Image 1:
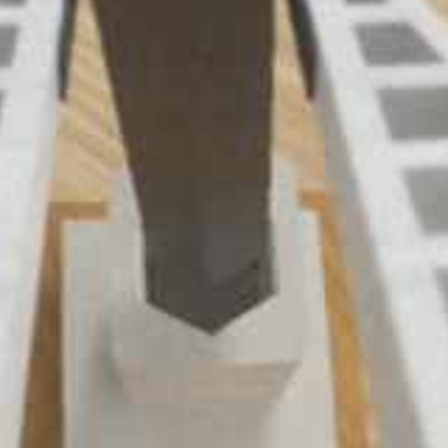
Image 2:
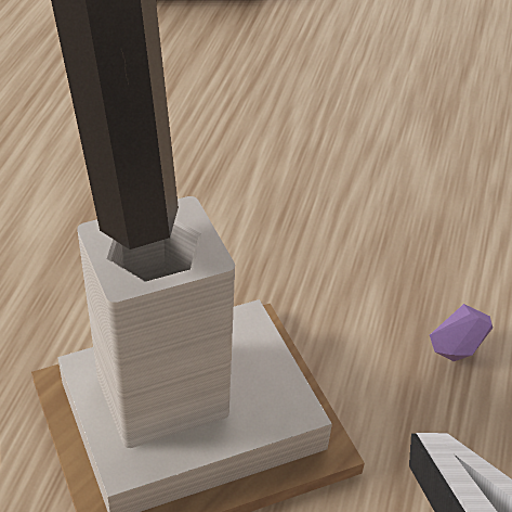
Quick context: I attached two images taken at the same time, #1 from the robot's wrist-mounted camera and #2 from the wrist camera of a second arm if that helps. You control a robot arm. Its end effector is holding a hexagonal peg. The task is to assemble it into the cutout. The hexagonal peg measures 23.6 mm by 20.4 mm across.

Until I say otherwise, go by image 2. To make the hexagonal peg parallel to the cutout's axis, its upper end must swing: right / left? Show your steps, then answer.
Tip at (139, 219)
50 mm back along its center line: (116, 75)
If it were straight, that would be at (129, 65)
The difference has a component of 13.1 px left
At about 4.12 px/mm, that's 13.1 / 4.12 = 3.2 mm
Its upper end leans asin(3.2 / 50) = 4° that way, so its tip points right
So: right
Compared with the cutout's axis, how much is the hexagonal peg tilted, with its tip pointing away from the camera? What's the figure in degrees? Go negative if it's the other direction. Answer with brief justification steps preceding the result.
If it were straight, the hexagonal peg would be seen about 48° from end-on
It's seen about 44° from end-on
Its upper end leans 48 - 44 = 4° towards the camera, so its tip points away from the camera
So: +4
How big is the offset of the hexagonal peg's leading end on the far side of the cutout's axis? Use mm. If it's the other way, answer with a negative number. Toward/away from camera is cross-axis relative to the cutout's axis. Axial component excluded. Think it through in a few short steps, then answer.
Image 2: tip at (139, 219), cutout at (154, 246)
Image 1: tip at (208, 224), cutout at (206, 262)
Let g be the gap along the axis, d the offset away from image 2's camera, and s the offset to the right in image 2
s ≈ -3.9 mm
In image 2 it looks 8.0 mm out along the axis: 0.72 g + 0.69 d + 0.01 s = 8.0
In image 1 it looks -0.3 mm across the axis (right is positive): 0.99 d - 0.16 s = -0.3
Solving: g = 12.1 mm, d = -0.9 mm
So: -0.9
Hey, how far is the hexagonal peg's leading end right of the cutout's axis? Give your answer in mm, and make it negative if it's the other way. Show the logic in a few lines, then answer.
Tip at (139, 219), cutout at (154, 246)
Gap along the axis ≈ 11.9 mm
Pushed straight in, it lands at (141, 249)
Its miss has a component of 13.4 px left
Scale that way ≈ 3.39 px/mm
Offset = 13.4 / 3.39 = 4.0 mm
So: -4.0
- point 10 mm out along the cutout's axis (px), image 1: (208, 249)
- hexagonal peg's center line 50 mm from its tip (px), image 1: (196, 100)
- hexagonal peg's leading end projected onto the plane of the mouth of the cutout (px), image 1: (206, 241)
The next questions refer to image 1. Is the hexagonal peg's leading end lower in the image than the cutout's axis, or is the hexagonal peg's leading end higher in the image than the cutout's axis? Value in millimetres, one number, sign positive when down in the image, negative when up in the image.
-4.1
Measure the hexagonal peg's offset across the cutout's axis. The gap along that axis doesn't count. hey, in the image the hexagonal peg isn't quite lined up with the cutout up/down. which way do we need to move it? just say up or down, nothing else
down
